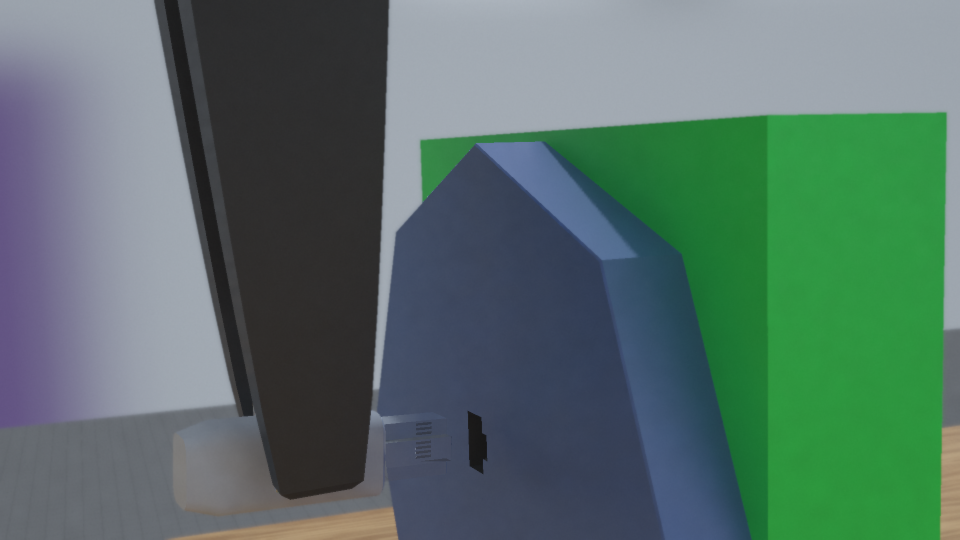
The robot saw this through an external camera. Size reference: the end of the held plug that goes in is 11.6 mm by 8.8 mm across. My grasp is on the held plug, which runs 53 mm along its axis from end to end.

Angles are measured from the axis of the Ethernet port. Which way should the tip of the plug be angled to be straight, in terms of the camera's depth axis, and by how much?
Toward the camera, 4°
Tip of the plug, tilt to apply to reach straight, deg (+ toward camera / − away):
4°
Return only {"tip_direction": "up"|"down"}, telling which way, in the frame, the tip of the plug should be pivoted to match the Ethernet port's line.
{"tip_direction": "up"}
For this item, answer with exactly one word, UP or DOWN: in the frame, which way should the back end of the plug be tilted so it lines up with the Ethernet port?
DOWN
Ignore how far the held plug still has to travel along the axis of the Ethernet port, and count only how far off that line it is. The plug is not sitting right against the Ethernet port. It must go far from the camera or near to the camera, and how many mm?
Far from the camera, by 1.5 mm.
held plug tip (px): (440, 442)
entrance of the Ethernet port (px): (475, 442)
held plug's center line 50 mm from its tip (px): (197, 469)
